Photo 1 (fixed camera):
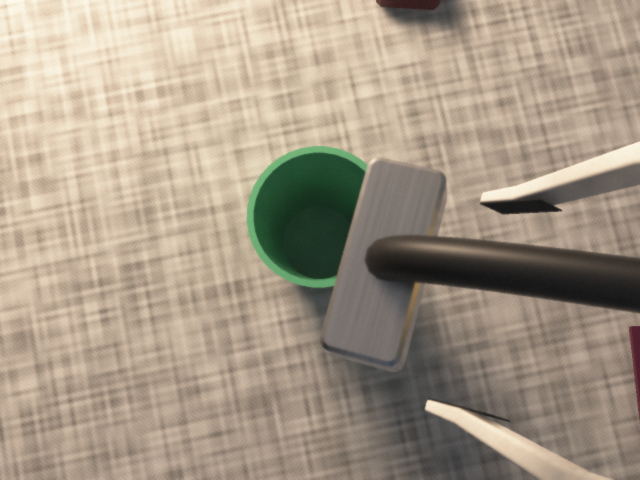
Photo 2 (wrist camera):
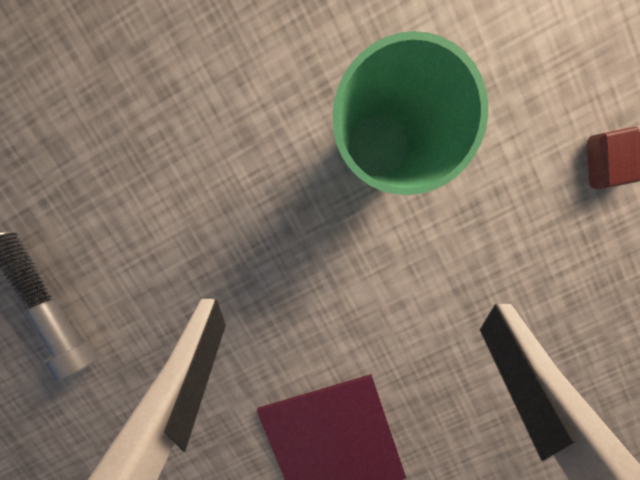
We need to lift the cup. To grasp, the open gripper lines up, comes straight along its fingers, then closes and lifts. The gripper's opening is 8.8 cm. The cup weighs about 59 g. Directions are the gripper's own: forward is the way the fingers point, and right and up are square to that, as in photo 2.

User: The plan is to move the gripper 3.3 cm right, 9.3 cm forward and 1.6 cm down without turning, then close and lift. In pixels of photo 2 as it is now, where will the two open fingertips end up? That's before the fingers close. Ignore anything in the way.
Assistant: (323, 206) and (466, 207)

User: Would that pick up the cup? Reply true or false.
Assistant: false

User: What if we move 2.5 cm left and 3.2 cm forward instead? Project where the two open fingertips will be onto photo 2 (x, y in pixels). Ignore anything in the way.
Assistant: (185, 249) and (394, 252)

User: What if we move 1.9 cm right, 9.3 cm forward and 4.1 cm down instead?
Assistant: (302, 236) and (433, 238)

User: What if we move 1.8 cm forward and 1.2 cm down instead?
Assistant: (241, 294) and (455, 297)

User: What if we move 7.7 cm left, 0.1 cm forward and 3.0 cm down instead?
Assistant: (51, 352) and (266, 356)

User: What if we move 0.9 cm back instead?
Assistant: (213, 337) and (499, 342)

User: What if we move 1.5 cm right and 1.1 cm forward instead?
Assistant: (272, 287) and (515, 291)

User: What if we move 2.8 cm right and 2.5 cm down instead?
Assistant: (306, 353) and (534, 358)

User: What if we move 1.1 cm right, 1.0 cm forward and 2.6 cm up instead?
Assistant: (249, 234) and (541, 237)
